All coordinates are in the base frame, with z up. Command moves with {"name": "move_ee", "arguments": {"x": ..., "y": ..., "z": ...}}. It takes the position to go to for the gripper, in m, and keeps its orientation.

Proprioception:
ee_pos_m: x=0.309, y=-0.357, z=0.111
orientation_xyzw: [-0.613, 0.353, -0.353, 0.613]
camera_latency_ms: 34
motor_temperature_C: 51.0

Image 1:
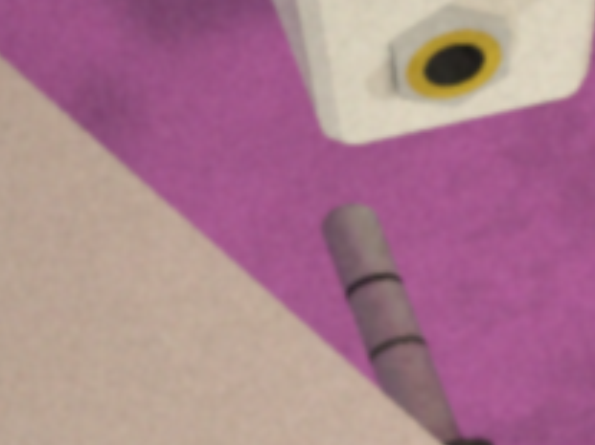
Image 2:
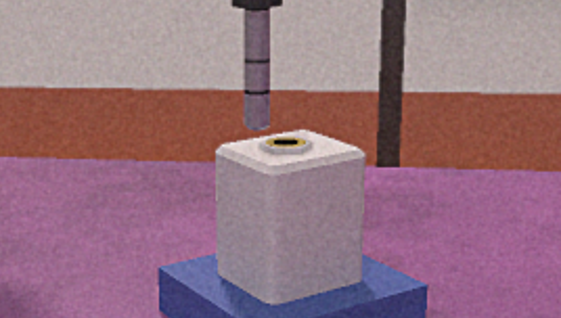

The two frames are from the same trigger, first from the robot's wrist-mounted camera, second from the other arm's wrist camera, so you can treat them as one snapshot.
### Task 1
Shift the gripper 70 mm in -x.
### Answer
{"name": "move_ee", "arguments": {"x": 0.239, "y": -0.357, "z": 0.111}}
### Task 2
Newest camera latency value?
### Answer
34 ms
